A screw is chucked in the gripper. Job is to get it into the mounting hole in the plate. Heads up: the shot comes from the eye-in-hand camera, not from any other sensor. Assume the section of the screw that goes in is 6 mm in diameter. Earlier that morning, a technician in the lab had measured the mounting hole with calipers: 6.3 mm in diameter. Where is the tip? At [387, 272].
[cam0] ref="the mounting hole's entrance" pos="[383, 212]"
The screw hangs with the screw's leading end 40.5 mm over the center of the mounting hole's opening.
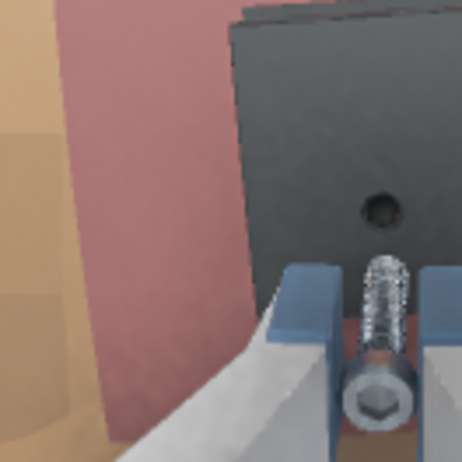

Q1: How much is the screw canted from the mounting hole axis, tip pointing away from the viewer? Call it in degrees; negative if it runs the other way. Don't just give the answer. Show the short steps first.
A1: If it were straight, the screw would be seen about 20° from end-on
It's seen about 24° from end-on
Its tail end leans 24 - 20 = 4° away from the viewer, so its tip points toward the viewer
So: -4
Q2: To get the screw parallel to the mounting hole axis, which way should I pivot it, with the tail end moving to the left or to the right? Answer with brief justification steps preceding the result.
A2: Tip at [387, 272]
30 mm back along its center line: [380, 368]
If it were straight, that would be at [392, 354]
The difference has a component of 13.5 px to the left
At about 8.34 px/mm, that's 13.5 / 8.34 = 1.6 mm
Its tail end leans asin(1.6 / 30) = 3° that way, so its tip points to the right
So: Right
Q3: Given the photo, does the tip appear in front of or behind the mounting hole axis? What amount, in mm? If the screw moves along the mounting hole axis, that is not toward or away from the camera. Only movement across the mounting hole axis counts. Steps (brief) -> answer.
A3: Tip at [387, 272], mounting hole at [383, 212]
Gap along the axis ≈ 40.5 mm
Pushed straight in, it lands at [382, 196]
Its miss has a component of 15.4 px toward the viewer
Scale that way ≈ 5.3 px/mm
Offset = 15.4 / 5.3 = 2.9 mm
So: In front, 2.9 mm
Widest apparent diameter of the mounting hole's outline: 35 px
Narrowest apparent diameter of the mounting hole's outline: 33 px
